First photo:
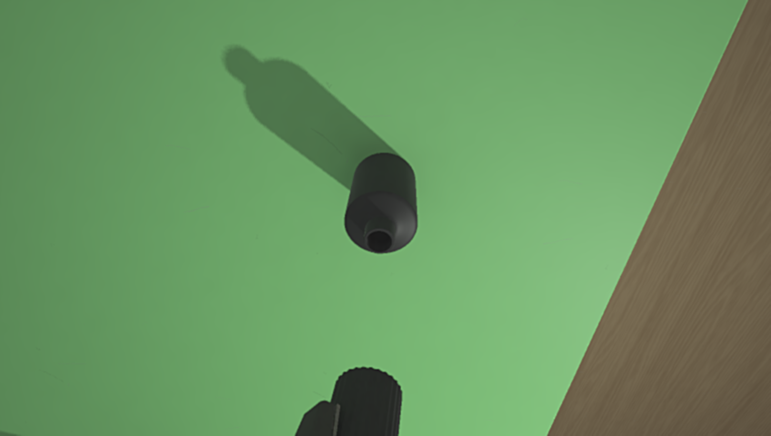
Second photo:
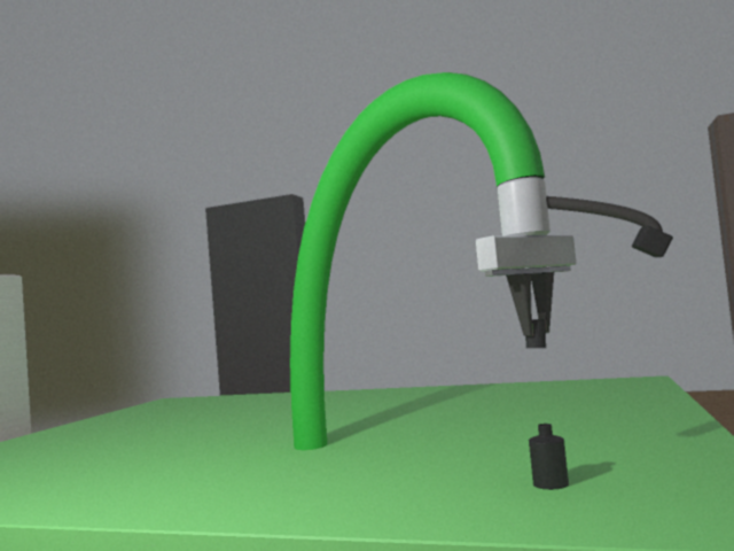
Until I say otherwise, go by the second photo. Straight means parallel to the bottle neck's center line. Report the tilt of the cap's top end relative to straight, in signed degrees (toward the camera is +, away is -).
-5°
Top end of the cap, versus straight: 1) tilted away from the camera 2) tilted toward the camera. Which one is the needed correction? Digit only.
2
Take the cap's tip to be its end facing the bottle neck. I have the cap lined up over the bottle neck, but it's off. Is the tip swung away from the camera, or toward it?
Toward the camera.
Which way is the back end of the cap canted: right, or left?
It's canted right.
